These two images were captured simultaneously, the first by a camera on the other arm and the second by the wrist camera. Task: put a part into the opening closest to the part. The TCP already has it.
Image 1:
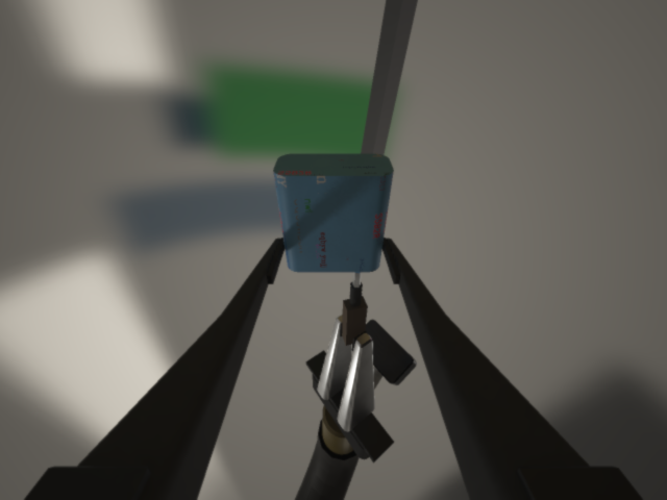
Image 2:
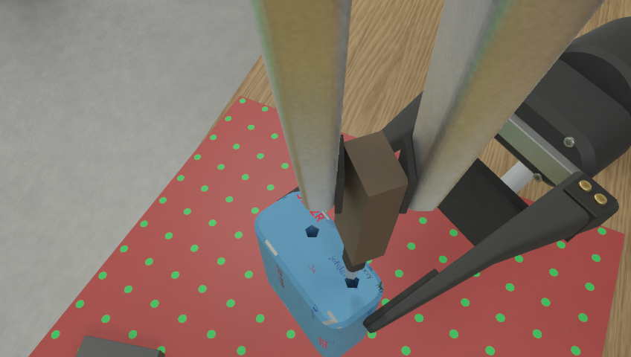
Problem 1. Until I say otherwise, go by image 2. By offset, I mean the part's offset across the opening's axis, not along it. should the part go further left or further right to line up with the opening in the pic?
further right
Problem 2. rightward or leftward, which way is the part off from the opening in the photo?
leftward
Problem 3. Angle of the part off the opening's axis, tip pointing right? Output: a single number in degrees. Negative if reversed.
-0.4
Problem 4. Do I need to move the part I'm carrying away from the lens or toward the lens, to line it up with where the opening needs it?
I need to move it toward the lens.
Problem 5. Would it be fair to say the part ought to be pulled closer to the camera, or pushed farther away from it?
pulled
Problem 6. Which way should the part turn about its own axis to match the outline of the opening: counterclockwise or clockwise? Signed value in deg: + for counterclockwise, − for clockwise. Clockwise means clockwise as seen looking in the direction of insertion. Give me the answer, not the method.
+16.2
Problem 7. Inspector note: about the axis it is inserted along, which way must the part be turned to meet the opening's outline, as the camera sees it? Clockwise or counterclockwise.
counterclockwise
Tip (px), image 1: (357, 270)
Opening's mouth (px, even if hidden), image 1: (360, 263)
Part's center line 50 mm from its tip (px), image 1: (353, 322)
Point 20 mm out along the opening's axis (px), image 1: (358, 287)
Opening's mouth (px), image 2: (352, 281)
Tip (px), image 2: (350, 272)
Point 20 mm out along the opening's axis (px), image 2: (356, 260)
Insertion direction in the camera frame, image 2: [0.00, 0.50, 0.87]
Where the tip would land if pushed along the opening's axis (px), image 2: (349, 278)
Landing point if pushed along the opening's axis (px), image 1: (358, 263)
